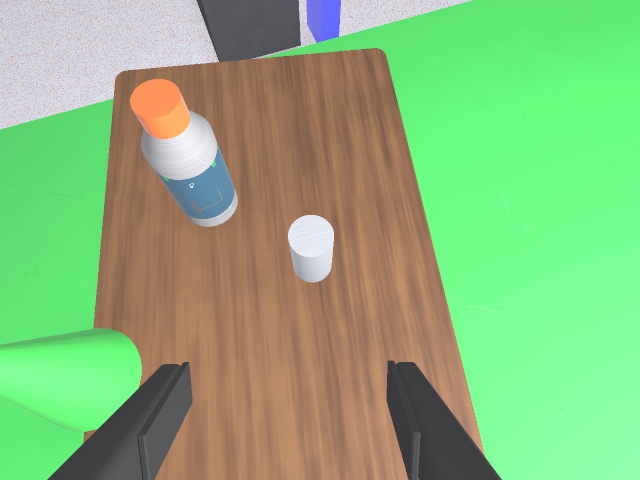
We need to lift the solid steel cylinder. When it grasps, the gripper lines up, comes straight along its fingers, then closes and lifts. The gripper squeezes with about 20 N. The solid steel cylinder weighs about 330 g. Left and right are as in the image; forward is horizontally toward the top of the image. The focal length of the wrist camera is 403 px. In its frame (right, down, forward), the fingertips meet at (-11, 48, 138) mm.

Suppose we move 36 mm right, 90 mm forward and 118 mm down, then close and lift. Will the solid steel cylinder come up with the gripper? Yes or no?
No
